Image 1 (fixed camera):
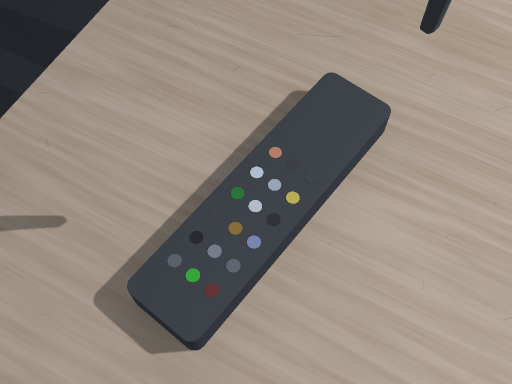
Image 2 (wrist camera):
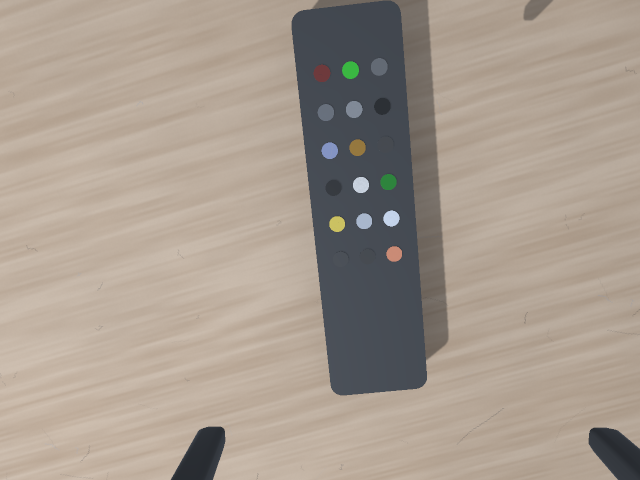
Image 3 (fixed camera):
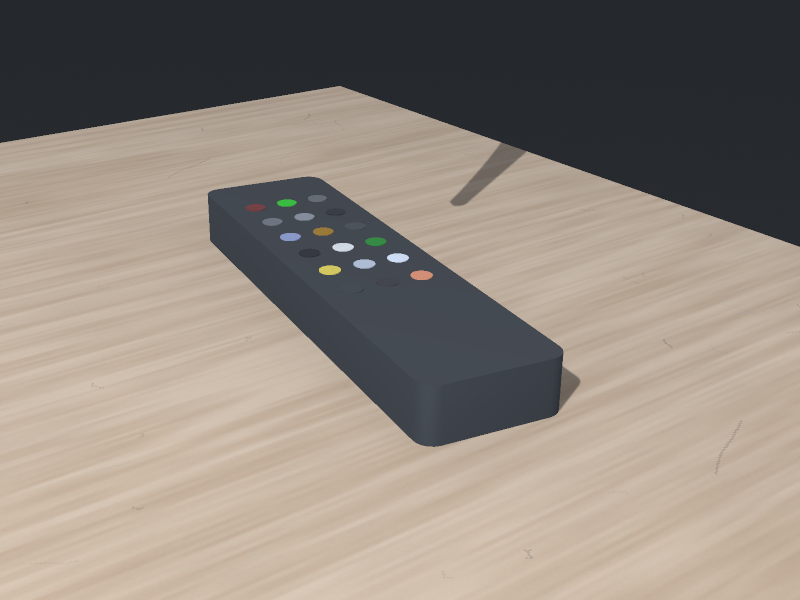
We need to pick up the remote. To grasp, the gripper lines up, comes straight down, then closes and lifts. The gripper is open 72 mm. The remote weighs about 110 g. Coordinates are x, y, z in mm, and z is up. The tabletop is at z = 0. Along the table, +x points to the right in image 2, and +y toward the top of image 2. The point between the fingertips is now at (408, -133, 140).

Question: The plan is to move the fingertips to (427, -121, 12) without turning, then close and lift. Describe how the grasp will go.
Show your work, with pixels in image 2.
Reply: Open fingertips: (324, 251) and (481, 250)
Their height above the table: 12 mm
Way in: a finger hits the remote at (315, 250).
Answer: A finger hits the remote on the way in.
